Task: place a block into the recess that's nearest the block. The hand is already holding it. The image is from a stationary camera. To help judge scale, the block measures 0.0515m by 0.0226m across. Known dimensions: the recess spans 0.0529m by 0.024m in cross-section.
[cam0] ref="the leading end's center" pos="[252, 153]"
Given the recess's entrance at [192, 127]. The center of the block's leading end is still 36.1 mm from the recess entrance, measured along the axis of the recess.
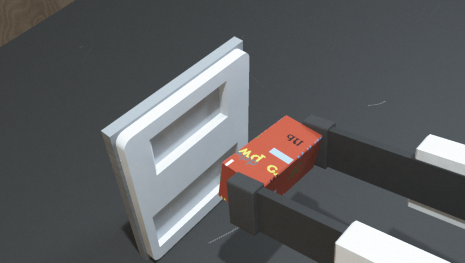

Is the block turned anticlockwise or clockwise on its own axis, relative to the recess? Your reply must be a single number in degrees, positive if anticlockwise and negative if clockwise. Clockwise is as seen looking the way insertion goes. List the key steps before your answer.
Across its leading end, its midline runs from [220, 178] to [281, 131]
Matched to the recess, that would run from [219, 183] to [282, 125]
So it's rolled about 9° clockwise
Final answer: -9
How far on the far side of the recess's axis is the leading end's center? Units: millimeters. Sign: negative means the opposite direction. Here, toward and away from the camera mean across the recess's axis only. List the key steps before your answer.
Leading end at [252, 153], recess at [192, 127]
Gap along the axis ≈ 36.1 mm
Pushed straight in, it lands at [201, 120]
Its miss has a component of 3.8 px further from the camera
Scale that way ≈ 0.95 px/mm
Offset = 3.8 / 0.95 = 4.0 mm
Final answer: 4.0
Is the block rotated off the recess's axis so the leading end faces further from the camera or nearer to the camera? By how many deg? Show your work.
If it were straight, the block would be seen about 67° from end-on
It's seen about 67° from end-on
Its back end leans 67 - 67 = 0°
Final answer: 0°
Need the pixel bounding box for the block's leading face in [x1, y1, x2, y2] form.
[218, 116, 284, 193]
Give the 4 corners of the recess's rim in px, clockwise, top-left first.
[152, 140], [224, 85], [225, 116], [159, 170]
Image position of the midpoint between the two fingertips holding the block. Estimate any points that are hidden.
[273, 165]
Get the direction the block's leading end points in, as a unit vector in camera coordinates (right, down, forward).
[-0.76, -0.48, 0.44]
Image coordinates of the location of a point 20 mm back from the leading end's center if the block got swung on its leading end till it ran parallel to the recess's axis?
[284, 173]
